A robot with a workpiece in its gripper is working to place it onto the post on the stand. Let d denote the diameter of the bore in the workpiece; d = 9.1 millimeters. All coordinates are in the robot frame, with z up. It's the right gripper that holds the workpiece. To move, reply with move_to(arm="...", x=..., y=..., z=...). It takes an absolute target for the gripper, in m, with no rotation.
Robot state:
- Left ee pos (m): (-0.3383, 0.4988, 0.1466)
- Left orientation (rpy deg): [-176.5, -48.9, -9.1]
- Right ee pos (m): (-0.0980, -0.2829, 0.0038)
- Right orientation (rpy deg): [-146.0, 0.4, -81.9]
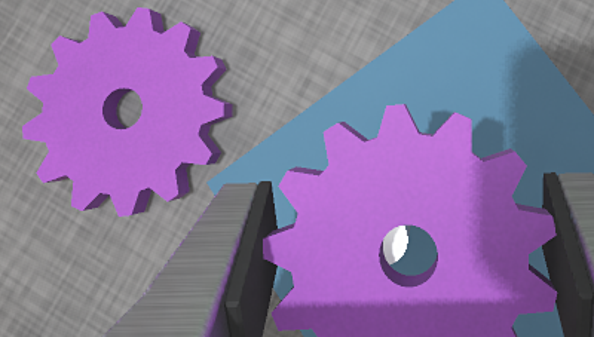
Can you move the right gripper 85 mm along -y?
move_to(arm="right", x=-0.0980, y=-0.3679, z=0.0038)
